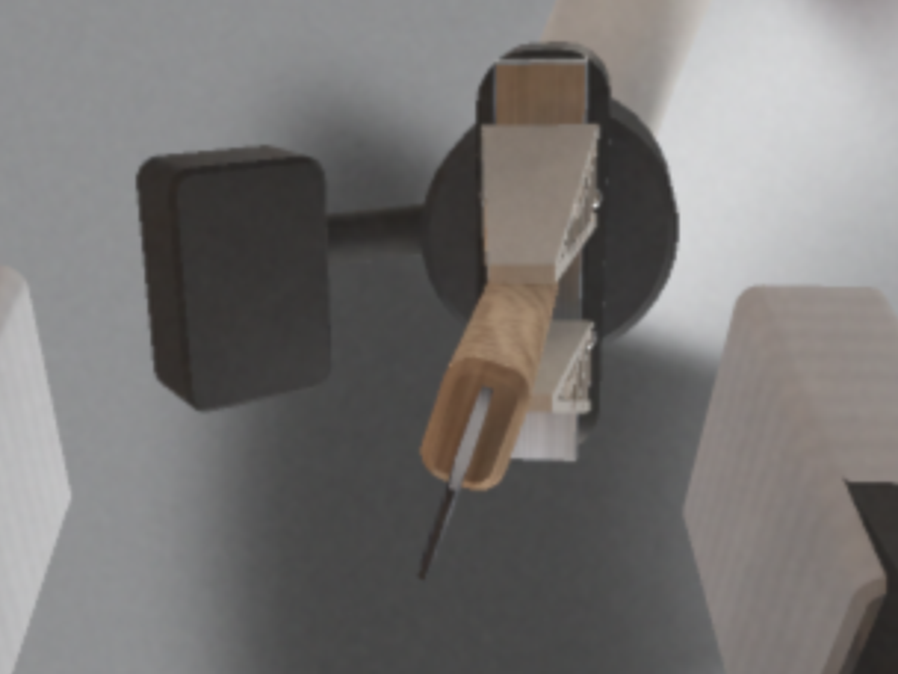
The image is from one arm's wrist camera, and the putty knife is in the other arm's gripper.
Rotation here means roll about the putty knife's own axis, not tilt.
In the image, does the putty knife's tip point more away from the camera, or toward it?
Toward
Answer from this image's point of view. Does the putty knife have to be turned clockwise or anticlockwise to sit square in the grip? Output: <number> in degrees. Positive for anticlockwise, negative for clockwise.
+18
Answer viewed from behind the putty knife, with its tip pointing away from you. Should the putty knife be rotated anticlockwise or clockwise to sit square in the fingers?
Clockwise
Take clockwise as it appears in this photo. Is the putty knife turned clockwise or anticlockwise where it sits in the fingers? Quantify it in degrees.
18° clockwise
